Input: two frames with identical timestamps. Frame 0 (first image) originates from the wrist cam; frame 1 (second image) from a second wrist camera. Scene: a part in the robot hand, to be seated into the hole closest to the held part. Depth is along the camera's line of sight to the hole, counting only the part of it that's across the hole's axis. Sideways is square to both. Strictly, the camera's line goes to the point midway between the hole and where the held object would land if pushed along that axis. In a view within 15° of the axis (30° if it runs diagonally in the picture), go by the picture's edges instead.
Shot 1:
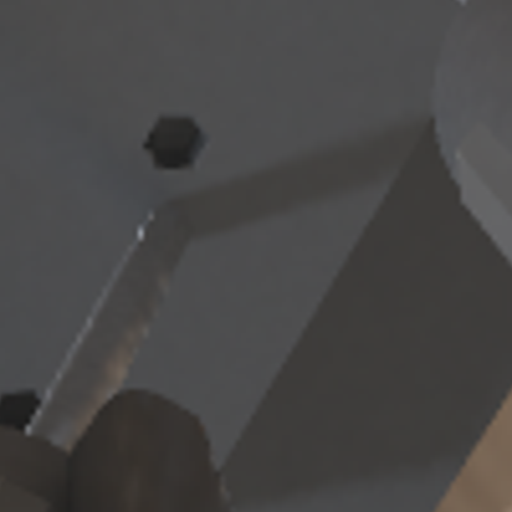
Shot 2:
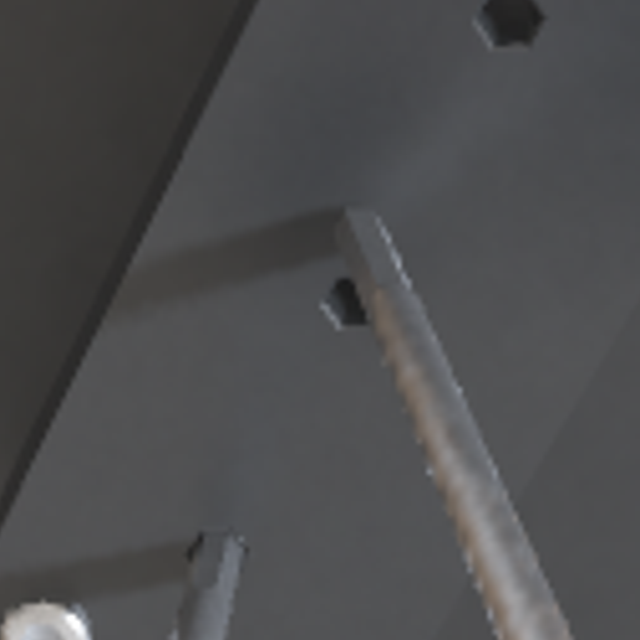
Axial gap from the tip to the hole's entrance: 0.5 mm
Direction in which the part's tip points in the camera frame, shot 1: [0.24, -0.29, 0.93]
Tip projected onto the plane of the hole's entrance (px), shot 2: (358, 224)
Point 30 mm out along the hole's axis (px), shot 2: (305, 572)
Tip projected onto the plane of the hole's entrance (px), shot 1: (168, 224)
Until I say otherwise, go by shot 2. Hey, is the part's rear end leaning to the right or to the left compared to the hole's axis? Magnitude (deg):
16.2 deg right
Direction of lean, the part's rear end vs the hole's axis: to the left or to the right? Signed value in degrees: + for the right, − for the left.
16.2
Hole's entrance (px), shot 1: (177, 144)
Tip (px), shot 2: (357, 228)
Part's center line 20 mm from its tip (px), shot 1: (117, 326)
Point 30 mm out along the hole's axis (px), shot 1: (262, 318)
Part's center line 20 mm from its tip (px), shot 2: (432, 401)
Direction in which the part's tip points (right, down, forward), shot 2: [-0.24, -0.54, 0.81]
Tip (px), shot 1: (169, 226)
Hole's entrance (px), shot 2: (354, 303)
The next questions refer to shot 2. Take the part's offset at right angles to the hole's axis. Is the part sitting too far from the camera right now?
No
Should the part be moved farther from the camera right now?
Yes
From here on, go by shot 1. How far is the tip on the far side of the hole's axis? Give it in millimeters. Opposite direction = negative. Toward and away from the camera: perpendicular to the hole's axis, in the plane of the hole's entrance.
4.4
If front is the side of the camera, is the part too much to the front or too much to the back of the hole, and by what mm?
Too much to the back, 4.4 mm.
